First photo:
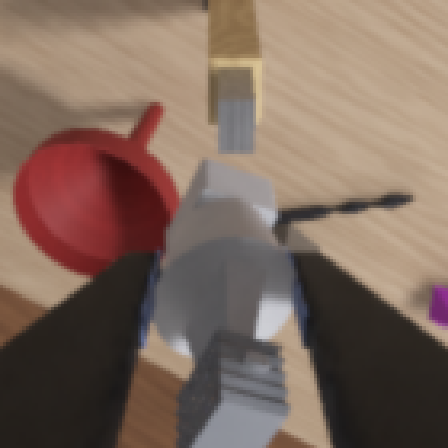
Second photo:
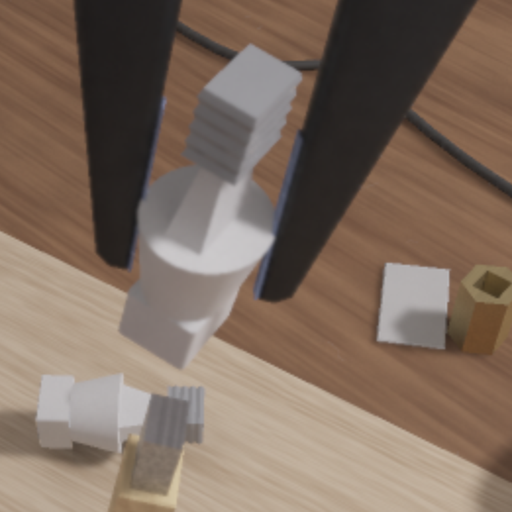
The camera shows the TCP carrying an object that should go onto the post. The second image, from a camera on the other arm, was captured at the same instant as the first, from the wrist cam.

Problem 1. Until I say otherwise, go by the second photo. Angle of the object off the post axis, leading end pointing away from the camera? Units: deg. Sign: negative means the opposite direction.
0

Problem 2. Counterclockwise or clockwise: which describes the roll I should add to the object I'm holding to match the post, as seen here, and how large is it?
Counterclockwise, 24°.

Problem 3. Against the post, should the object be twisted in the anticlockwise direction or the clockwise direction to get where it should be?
anticlockwise

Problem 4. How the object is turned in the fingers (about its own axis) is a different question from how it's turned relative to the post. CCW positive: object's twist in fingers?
-24°

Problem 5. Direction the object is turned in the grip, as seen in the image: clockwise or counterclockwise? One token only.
clockwise

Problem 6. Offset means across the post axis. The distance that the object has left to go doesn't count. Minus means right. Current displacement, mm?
4.3 mm

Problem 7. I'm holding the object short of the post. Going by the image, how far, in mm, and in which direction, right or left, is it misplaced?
4.3 mm, left

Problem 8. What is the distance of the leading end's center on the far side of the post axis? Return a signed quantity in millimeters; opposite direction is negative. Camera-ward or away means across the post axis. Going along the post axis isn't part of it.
-1.8
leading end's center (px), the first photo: [218, 208]
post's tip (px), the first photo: [236, 127]
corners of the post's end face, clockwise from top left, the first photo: [217, 100], [256, 99], [254, 152], [217, 153]
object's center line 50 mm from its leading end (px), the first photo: [230, 421]
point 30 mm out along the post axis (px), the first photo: [241, 202]
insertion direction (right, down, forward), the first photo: [-0.02, -0.59, 0.80]
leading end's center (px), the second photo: [174, 322]
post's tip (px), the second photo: [167, 421]
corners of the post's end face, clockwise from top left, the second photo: [151, 392], [189, 401], [183, 449], [143, 441]
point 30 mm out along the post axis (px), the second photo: [197, 323]
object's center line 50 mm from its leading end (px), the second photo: [246, 99]
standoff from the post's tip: 30.1 mm
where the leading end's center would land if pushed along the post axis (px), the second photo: [146, 421]
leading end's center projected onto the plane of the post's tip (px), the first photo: [216, 132]
